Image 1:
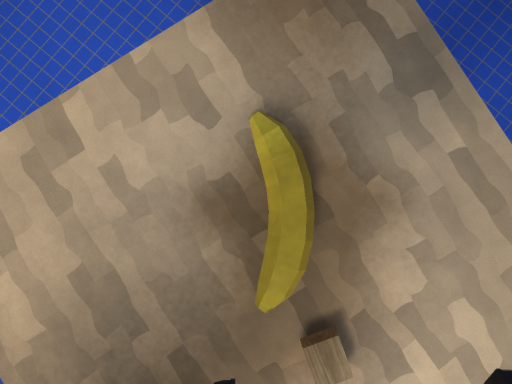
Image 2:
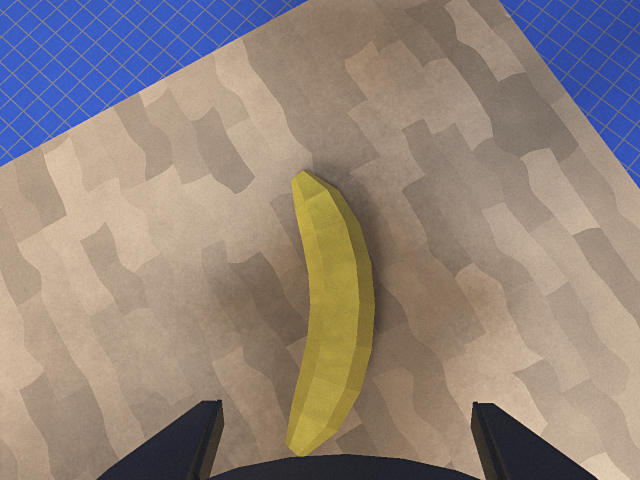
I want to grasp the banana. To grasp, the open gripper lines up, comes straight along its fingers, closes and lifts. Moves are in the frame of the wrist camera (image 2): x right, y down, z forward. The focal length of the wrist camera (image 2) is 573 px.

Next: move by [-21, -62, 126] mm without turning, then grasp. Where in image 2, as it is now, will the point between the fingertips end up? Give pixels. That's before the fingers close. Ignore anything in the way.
[289, 198]

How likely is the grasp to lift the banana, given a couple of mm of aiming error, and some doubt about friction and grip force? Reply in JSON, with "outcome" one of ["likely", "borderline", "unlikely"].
{"outcome": "unlikely"}

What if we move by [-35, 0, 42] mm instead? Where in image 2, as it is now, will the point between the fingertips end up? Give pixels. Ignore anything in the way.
[230, 373]

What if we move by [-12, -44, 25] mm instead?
[299, 233]

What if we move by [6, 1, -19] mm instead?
[376, 443]
